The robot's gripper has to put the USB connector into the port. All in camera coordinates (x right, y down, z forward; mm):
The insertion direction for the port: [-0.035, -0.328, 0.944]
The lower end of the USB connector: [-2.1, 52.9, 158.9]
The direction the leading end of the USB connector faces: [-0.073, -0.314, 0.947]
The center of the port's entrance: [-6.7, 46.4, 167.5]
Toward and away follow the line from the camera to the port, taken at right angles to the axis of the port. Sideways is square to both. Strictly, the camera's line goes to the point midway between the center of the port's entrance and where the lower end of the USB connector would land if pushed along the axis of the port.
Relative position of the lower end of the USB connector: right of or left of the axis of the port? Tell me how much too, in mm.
right, 4 mm

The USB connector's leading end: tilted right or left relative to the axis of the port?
left

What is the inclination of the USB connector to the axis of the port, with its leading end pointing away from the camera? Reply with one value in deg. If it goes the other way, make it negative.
0.8

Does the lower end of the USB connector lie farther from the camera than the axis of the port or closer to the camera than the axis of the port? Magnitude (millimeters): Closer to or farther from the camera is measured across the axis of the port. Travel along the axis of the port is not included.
farther, 3 mm
